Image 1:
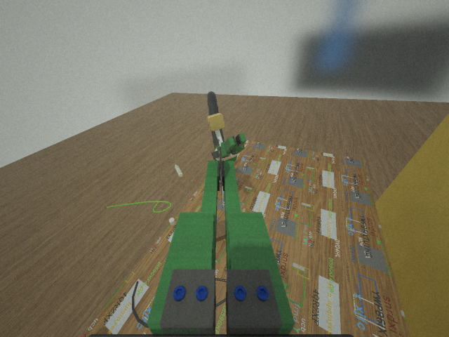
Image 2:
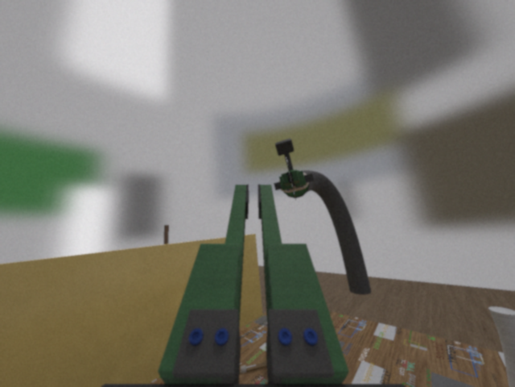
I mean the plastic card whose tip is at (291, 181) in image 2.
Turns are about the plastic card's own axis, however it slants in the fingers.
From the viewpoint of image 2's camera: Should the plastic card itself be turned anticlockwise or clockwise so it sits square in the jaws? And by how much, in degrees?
Anticlockwise, 3°
